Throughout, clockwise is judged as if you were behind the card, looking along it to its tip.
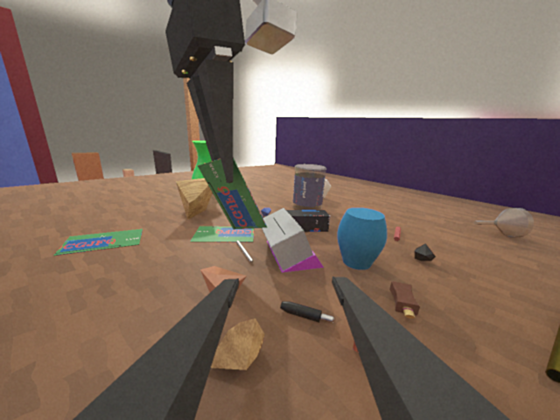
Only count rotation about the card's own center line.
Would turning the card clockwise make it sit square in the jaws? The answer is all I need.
Yes
